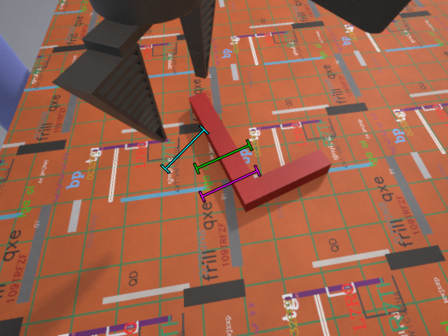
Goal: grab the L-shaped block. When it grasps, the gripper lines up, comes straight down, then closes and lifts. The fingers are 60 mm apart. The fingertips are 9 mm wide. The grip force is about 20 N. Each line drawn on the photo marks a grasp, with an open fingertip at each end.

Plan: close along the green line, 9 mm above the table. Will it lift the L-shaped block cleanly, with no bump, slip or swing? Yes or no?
Yes
